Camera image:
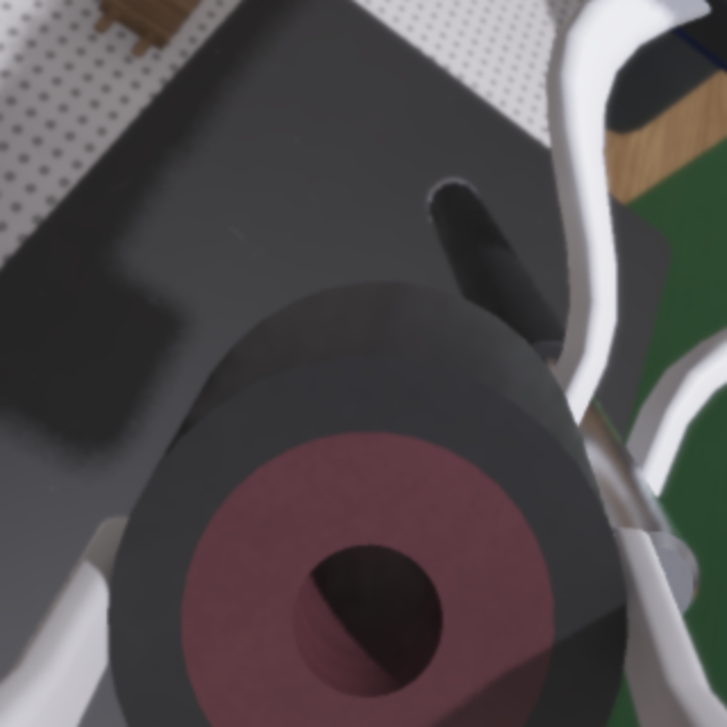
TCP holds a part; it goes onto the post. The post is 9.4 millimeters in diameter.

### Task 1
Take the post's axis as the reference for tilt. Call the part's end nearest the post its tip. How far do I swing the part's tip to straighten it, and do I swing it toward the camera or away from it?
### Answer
3°, toward the camera

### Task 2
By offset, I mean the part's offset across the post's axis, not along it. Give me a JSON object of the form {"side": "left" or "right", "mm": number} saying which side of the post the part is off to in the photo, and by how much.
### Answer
{"side": "left", "mm": 19.7}

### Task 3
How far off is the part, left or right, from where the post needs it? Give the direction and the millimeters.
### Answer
19.7 mm left

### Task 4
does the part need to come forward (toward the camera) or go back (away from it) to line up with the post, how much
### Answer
back, 21.5 mm

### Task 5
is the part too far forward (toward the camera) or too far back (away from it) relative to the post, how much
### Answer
too far forward, 21.5 mm

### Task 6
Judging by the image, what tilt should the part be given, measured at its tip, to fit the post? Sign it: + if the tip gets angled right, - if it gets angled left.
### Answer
-5°
